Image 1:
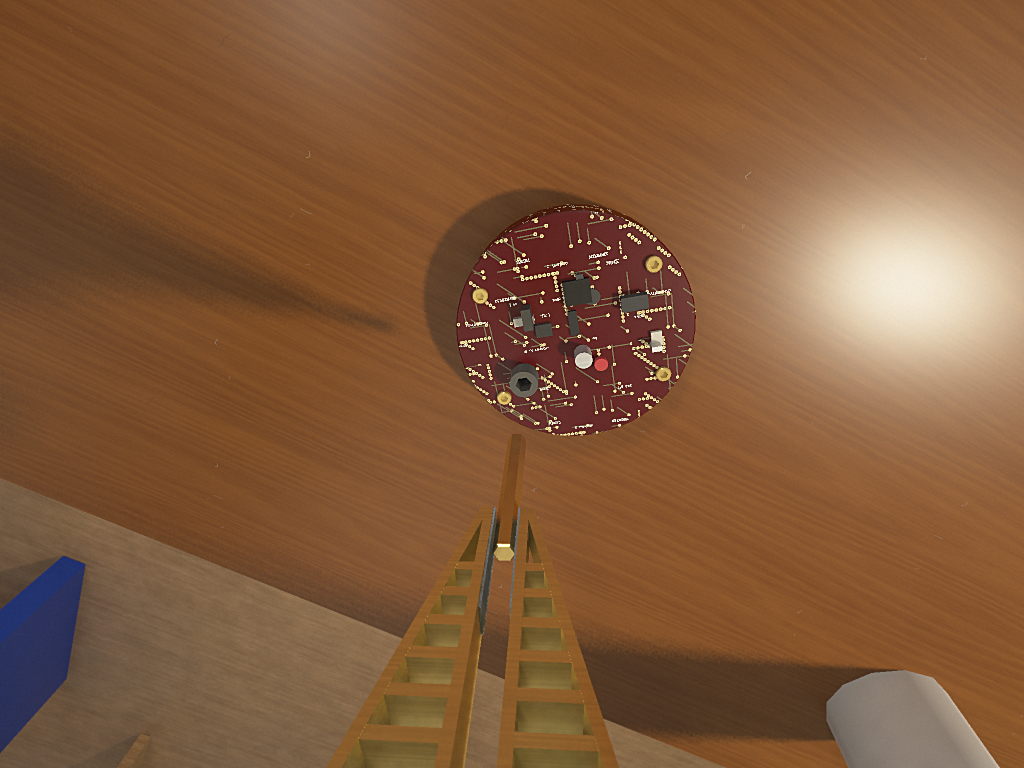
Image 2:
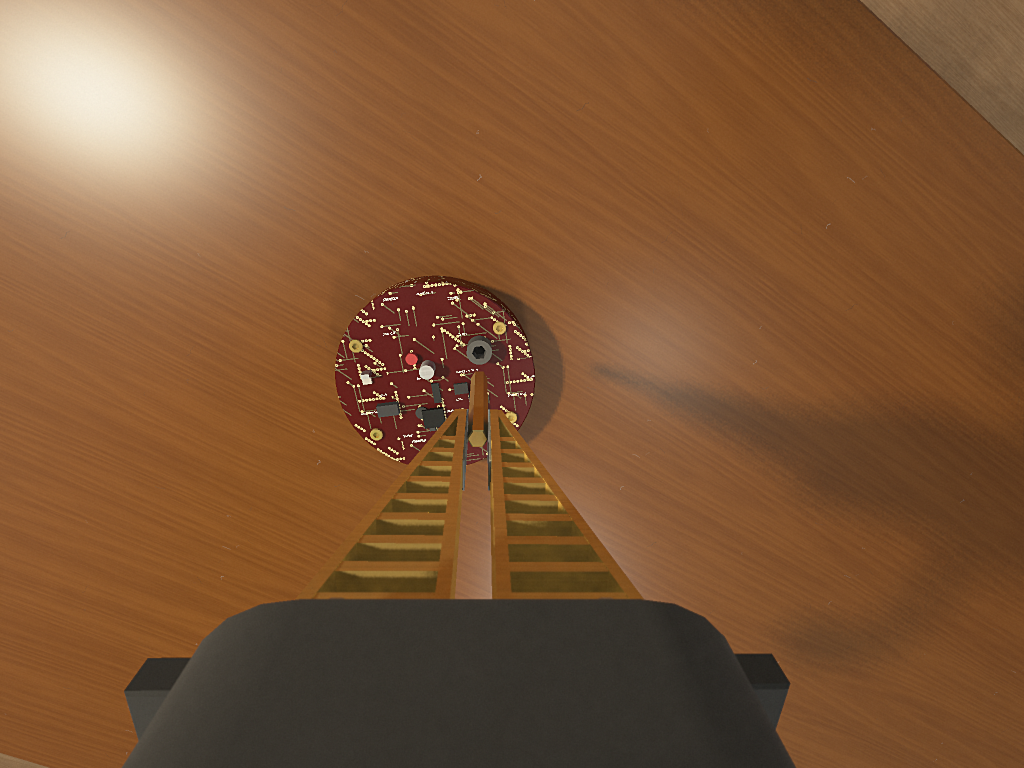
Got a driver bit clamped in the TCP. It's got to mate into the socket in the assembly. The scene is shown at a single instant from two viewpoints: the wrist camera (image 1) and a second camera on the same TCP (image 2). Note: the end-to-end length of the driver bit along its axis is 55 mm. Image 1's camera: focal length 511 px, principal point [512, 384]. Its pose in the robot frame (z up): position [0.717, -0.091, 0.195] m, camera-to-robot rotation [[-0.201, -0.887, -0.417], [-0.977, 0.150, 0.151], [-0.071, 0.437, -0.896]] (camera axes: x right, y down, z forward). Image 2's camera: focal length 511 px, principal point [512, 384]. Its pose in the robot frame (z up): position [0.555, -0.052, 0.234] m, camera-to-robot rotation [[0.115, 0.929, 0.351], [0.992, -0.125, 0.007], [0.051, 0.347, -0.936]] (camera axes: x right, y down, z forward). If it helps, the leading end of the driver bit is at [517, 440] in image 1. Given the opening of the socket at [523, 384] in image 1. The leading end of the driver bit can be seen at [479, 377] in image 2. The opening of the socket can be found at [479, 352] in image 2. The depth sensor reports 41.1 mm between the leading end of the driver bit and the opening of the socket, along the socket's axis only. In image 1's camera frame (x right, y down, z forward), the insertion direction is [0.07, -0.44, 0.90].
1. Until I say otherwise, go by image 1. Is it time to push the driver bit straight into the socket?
No. Turn the driver bit 9° counterclockwise, as seen from its back end. Shift the driver bit 2.0 mm toward the camera. Then push it straight in.
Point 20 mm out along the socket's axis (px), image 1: [521, 407]
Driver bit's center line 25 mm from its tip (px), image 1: [512, 483]
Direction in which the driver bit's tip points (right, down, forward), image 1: [0.07, -0.44, 0.90]
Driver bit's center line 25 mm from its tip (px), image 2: [478, 401]
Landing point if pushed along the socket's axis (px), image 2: [480, 348]
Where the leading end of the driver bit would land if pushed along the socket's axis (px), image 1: [523, 388]
